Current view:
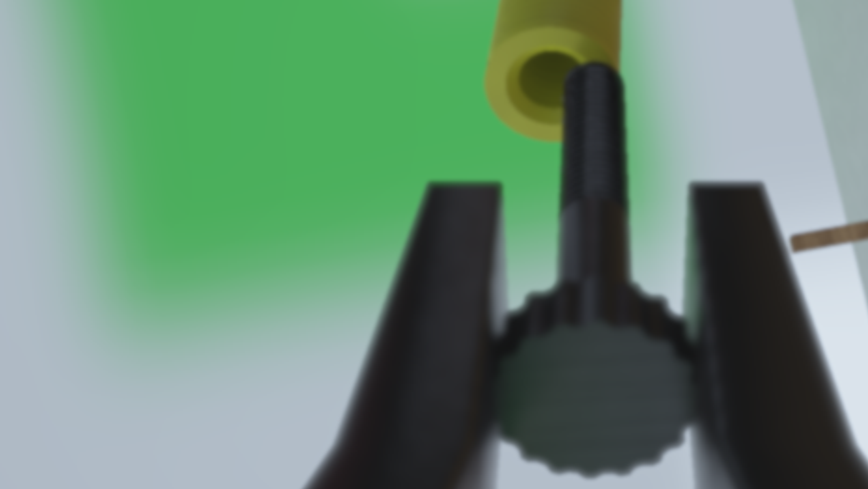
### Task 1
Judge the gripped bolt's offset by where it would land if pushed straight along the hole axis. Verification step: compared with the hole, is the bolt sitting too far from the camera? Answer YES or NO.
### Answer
NO
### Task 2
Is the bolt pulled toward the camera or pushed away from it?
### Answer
pulled
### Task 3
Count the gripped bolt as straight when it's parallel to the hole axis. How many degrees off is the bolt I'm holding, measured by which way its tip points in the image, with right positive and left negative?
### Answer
-2°
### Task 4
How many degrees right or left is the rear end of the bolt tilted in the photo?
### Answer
2° right.
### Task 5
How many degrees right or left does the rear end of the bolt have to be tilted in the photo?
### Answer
2° left.
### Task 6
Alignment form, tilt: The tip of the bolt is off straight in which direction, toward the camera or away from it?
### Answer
The tip is off straight by 2° away from the camera.
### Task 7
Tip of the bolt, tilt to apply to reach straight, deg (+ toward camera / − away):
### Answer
2°
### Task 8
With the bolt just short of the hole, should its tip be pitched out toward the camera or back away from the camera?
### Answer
Out toward the camera
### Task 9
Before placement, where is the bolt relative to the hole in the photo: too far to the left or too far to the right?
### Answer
It's too far to the right.
